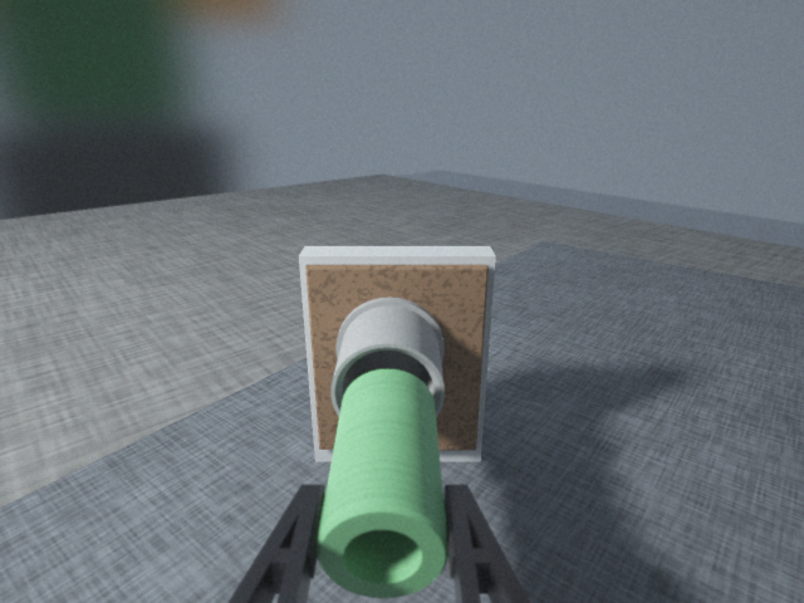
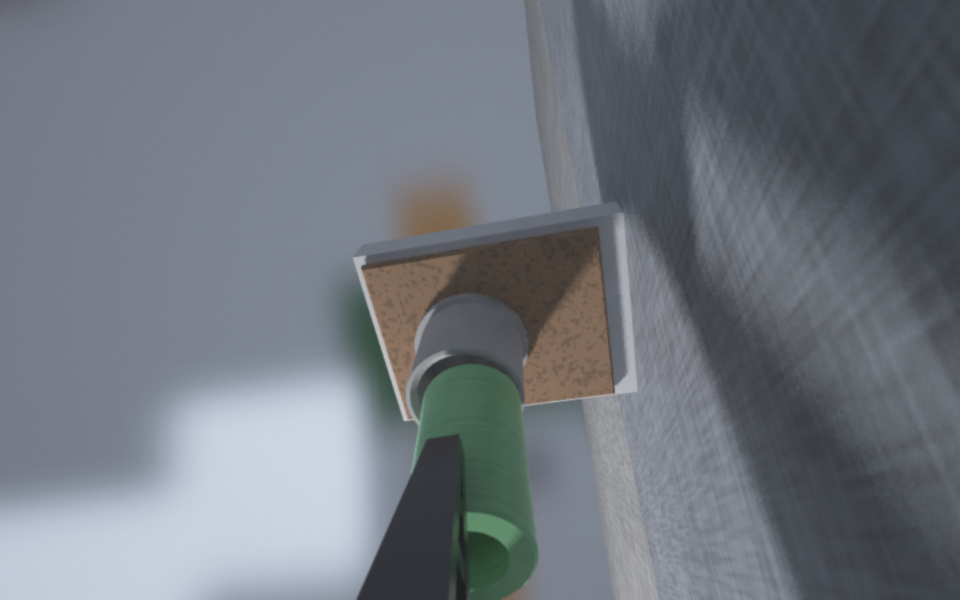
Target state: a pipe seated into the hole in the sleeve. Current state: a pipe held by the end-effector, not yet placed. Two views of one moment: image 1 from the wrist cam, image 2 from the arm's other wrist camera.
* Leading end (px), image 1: (388, 408)
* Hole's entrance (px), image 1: (387, 394)
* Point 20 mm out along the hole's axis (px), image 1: (385, 435)
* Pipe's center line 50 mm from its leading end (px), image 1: (382, 553)
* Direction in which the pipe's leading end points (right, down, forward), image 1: [0.00, -0.42, 0.91]
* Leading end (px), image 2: (471, 406)
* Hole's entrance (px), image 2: (464, 399)
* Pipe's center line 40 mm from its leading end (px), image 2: (469, 517)
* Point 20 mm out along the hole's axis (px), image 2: (459, 446)
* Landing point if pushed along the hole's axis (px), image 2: (472, 397)
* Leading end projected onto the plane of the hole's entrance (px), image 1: (388, 401)

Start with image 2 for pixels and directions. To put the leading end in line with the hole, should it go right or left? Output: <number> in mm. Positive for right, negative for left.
-2.2

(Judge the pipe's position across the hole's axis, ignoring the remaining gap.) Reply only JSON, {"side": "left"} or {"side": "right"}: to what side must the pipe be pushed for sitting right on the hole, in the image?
{"side": "left"}

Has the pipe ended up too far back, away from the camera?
No

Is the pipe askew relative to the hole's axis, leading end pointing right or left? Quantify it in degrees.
Left, 3 degrees

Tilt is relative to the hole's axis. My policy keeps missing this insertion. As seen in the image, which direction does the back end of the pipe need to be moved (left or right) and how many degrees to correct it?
Left, 3 degrees

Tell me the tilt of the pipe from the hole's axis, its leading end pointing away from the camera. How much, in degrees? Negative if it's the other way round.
1
